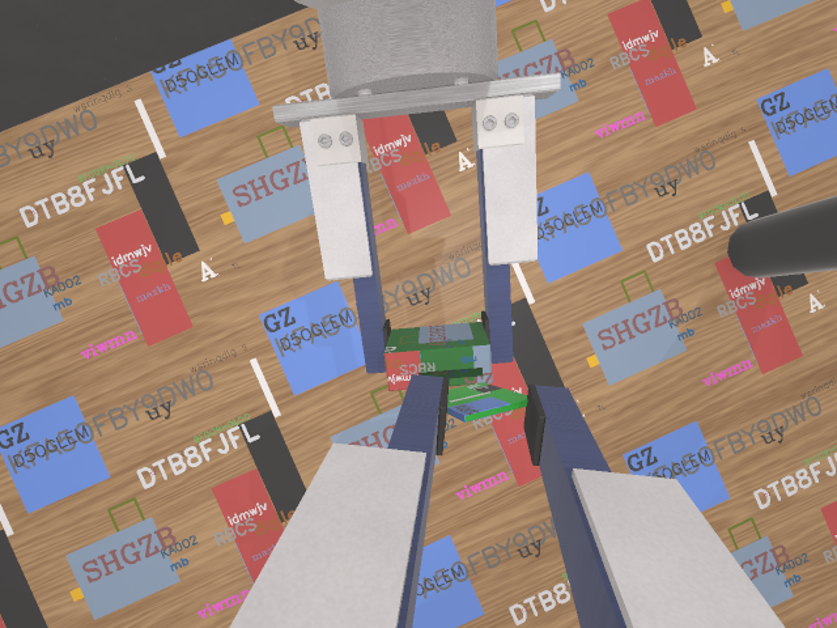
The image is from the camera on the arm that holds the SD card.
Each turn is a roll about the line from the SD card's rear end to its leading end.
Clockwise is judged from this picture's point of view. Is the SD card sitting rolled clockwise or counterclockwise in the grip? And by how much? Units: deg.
counterclockwise, 13°

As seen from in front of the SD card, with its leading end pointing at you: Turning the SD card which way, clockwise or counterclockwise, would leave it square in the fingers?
counterclockwise

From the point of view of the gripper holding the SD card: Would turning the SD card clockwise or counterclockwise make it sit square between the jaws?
clockwise

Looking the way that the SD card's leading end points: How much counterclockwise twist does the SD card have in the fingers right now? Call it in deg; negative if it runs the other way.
13
